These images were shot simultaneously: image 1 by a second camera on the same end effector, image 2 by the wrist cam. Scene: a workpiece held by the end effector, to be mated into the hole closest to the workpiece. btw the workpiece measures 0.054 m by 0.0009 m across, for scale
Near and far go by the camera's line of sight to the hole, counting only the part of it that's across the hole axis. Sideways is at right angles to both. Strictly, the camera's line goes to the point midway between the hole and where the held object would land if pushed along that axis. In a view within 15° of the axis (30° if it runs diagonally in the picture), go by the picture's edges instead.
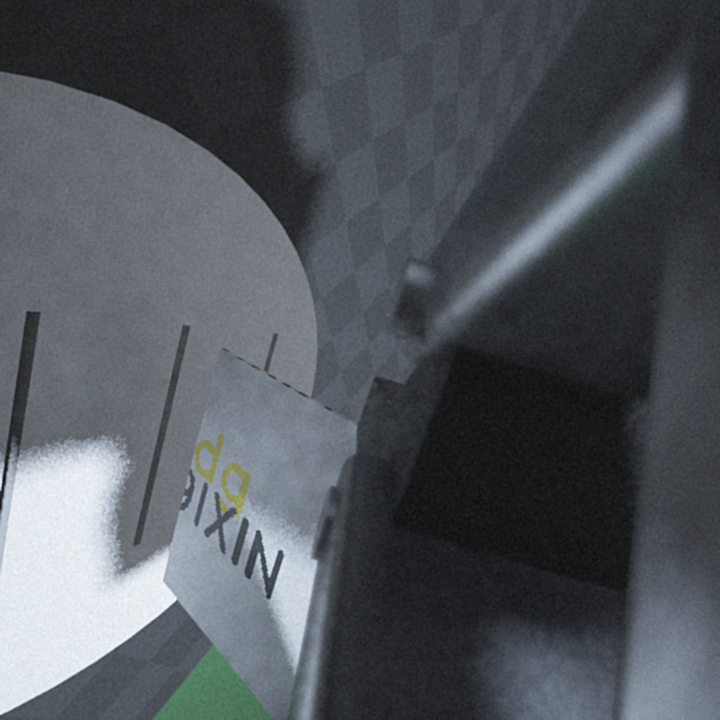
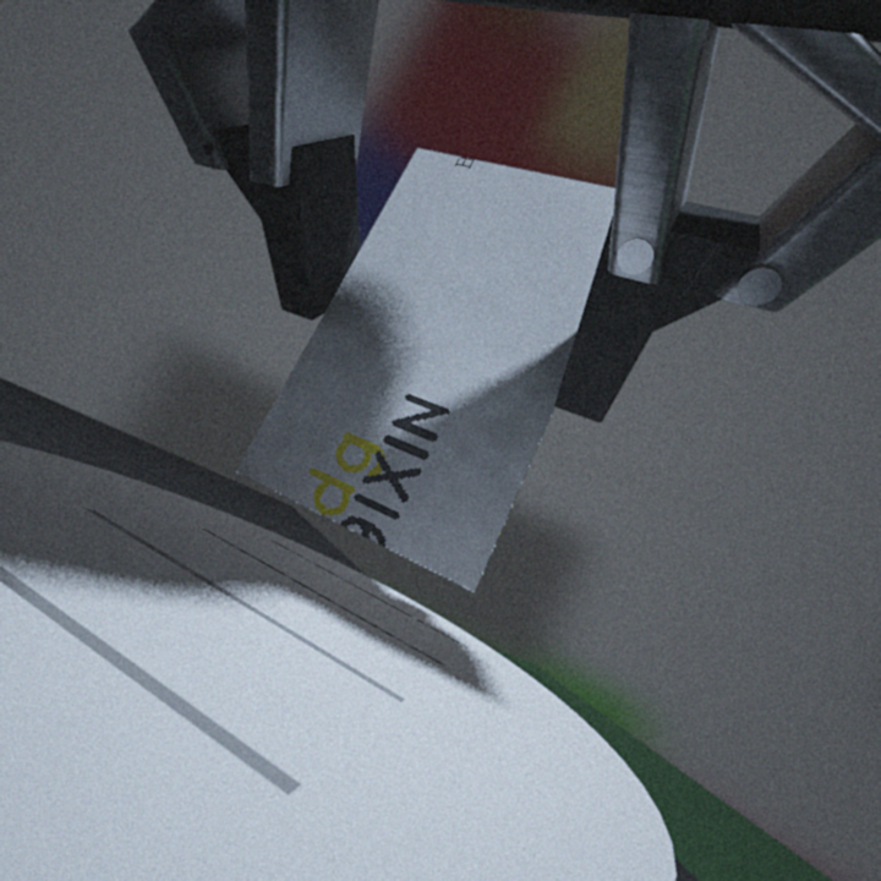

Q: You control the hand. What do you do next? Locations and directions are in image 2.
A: It's lined up and straight, so slide it straight in.
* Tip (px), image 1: (190, 470)
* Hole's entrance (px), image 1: (160, 442)
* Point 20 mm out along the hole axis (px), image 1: (212, 489)
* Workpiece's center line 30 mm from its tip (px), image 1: (291, 561)
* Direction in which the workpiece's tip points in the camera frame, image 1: [-0.78, -0.36, 0.51]
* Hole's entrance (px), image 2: (313, 590)
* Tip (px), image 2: (344, 526)
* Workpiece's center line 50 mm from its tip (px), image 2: (456, 305)
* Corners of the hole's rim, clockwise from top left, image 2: (202, 529), (208, 530), (443, 663), (441, 665)
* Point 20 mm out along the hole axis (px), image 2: (362, 492)
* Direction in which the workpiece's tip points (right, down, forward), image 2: [-0.43, 0.89, -0.19]
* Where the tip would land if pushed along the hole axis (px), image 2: (312, 590)
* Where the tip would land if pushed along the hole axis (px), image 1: (159, 442)
